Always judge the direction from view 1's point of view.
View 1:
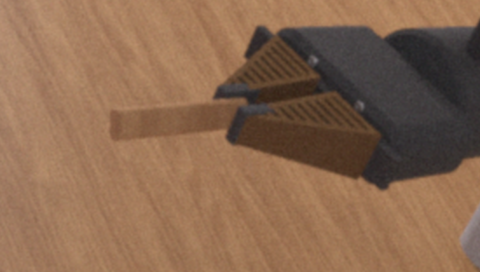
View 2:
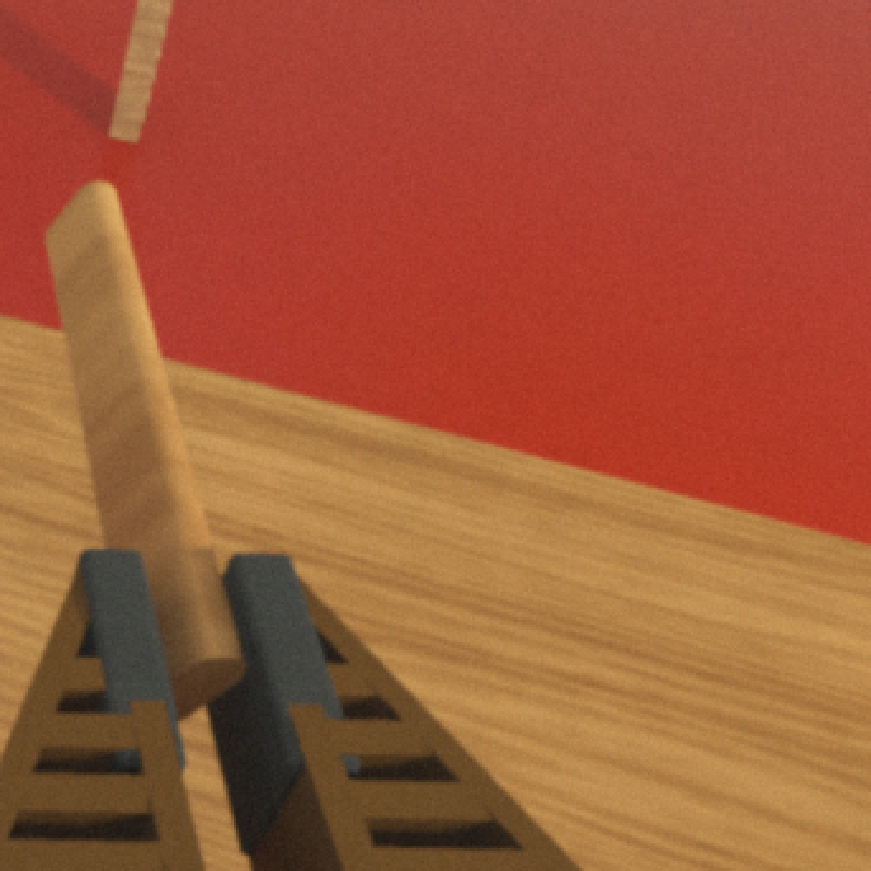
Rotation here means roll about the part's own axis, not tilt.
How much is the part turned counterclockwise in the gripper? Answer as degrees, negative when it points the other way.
24.5
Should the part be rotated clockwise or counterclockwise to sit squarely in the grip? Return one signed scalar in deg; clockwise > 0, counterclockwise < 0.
24.5
